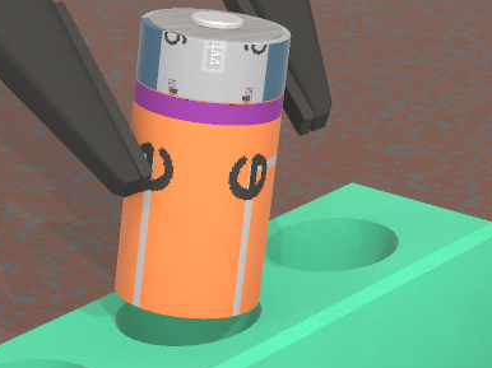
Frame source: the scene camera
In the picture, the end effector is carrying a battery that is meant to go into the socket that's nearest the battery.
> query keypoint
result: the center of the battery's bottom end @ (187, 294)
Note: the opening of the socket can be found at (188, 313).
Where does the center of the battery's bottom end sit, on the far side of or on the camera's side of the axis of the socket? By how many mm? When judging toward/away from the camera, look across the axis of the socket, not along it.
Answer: 0.0 mm
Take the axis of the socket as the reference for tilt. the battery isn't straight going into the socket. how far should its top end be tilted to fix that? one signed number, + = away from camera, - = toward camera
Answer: -4°
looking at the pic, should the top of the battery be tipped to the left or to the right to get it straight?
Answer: left
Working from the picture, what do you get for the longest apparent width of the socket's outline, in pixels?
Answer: 147 px
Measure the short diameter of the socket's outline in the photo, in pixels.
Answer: 62 px
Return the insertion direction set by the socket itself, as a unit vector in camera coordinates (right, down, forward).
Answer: [0.03, 0.94, 0.34]
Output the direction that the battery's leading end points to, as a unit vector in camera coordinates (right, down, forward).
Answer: [-0.13, 0.96, 0.25]
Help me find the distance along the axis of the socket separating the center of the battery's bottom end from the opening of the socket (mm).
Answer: 3.8 mm
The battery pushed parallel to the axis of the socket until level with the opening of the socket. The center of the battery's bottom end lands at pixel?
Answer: (188, 313)
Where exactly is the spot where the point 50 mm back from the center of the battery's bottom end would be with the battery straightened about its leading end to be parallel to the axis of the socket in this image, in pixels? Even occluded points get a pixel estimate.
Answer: (166, 28)
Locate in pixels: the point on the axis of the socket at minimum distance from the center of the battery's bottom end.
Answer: (187, 294)
